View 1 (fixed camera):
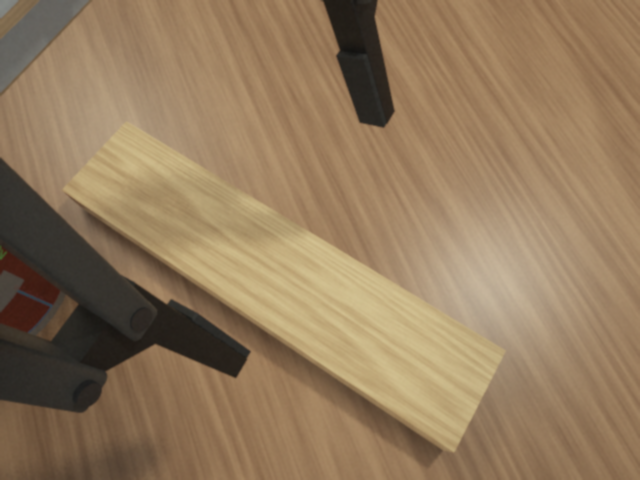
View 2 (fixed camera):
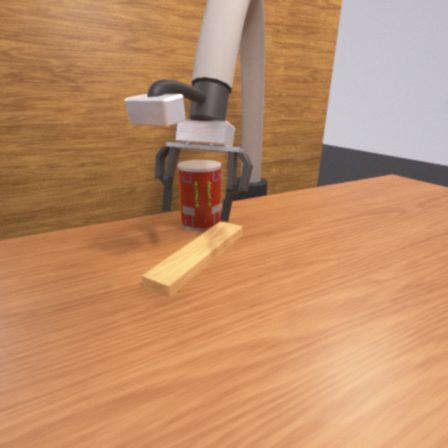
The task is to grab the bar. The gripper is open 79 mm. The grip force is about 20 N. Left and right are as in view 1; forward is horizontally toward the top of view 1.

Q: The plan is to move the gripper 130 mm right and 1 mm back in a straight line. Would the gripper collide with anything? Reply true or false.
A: false
